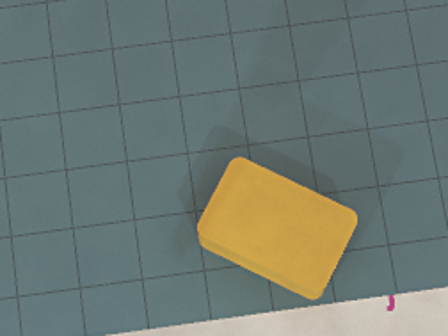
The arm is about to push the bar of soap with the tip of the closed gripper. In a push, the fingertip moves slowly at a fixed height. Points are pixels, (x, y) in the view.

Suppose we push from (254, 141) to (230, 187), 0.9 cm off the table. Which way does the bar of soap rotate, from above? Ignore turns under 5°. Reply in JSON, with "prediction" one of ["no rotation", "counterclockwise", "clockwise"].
{"prediction": "counterclockwise"}
